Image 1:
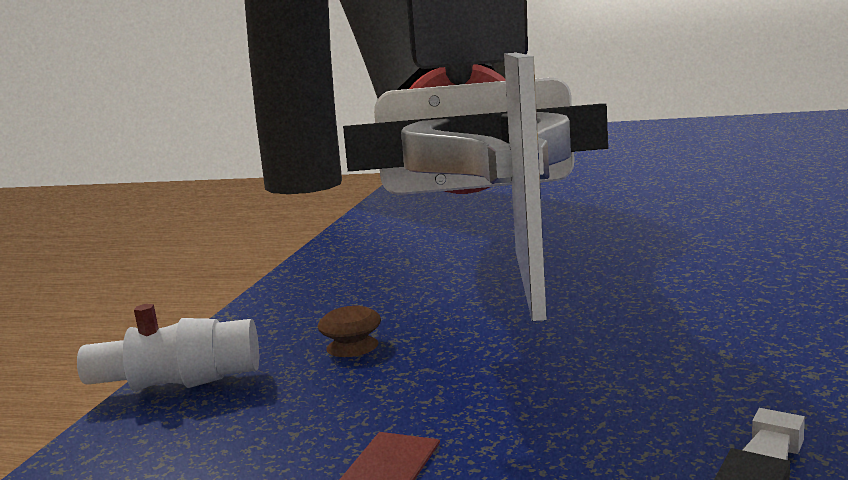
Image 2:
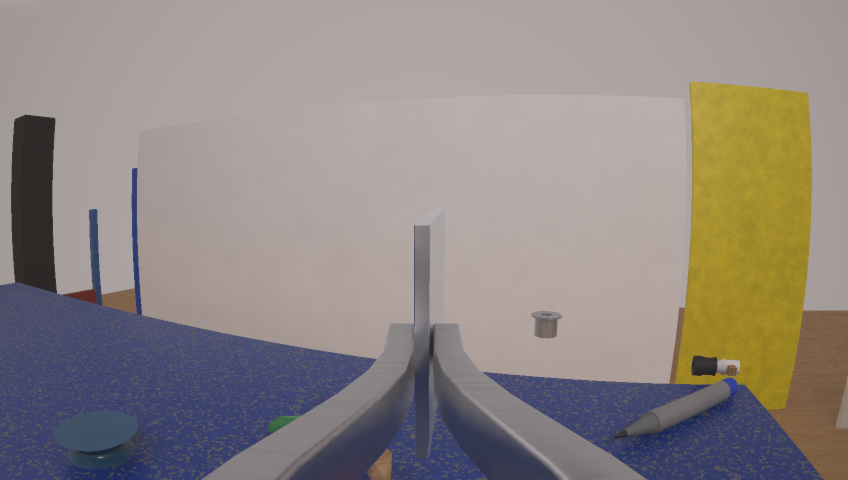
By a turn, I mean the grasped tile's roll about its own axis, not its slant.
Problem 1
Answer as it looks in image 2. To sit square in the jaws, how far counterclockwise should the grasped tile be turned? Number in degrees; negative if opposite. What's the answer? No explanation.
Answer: 0
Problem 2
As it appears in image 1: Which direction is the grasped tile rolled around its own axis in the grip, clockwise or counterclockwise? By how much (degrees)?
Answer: 0°
